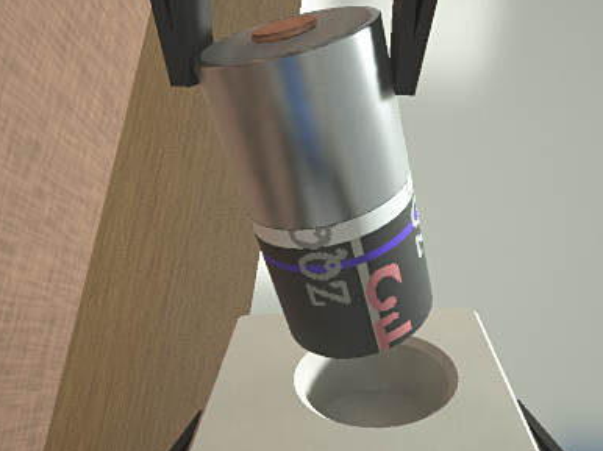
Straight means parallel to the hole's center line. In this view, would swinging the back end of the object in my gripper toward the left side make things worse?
Yes

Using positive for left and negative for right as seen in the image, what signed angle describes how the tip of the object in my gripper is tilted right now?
-10°

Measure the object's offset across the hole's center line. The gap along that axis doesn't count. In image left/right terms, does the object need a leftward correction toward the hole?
No

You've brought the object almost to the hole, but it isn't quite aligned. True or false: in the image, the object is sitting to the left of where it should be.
True

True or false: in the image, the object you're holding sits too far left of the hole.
True

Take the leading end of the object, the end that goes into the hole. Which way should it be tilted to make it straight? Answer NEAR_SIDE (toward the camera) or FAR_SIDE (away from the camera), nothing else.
NEAR_SIDE

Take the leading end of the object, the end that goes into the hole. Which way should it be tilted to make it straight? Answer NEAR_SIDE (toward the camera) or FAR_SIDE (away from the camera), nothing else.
NEAR_SIDE

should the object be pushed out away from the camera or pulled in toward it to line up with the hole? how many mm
pulled in toward the camera, 1.6 mm

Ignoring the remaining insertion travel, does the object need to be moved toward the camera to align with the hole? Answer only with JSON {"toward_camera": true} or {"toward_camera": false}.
{"toward_camera": true}
